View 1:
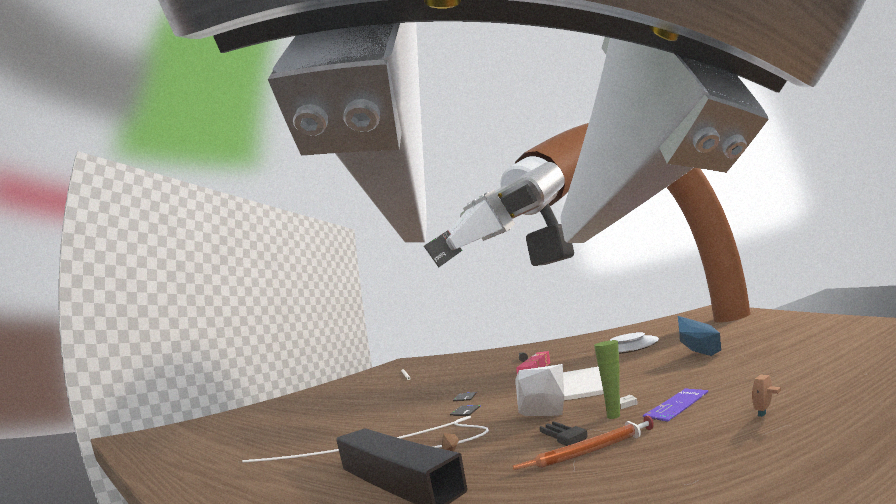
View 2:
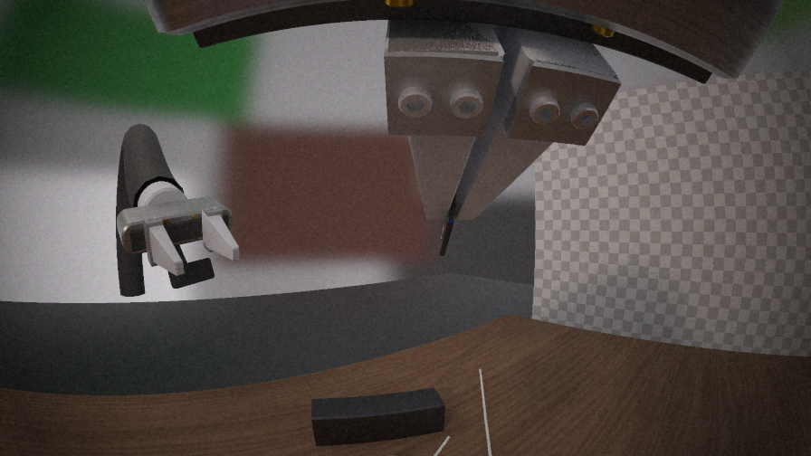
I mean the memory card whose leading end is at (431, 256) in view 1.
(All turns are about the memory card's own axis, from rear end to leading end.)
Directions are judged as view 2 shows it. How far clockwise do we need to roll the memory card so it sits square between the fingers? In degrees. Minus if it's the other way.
-7
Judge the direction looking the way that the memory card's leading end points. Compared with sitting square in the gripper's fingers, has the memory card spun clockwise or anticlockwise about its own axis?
Clockwise
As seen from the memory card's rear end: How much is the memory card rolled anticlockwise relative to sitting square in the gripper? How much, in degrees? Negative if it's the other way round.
-7
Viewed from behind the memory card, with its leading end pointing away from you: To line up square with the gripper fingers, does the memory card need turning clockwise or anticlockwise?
Anticlockwise
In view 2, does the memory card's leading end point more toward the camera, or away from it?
Away
